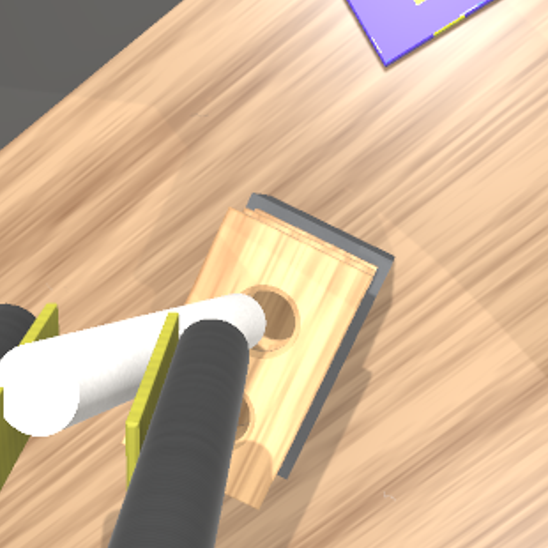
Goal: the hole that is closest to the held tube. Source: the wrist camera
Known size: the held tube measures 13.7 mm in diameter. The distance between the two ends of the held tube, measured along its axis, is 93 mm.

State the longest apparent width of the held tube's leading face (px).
52 px
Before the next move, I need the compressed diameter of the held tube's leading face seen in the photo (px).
49 px
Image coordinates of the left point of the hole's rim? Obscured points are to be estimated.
x=232, y=321
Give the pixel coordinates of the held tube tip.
x=239, y=321
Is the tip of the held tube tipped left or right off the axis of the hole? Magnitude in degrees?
right, 9°
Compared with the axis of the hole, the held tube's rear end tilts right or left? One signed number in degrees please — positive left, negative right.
9
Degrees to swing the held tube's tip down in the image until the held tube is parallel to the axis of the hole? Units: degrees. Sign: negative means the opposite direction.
0
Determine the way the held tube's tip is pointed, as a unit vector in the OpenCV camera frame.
[0.20, -0.13, 0.97]
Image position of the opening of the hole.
x=263, y=322
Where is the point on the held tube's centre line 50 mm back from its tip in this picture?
x=154, y=350
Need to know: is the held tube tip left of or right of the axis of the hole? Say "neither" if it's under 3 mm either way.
left
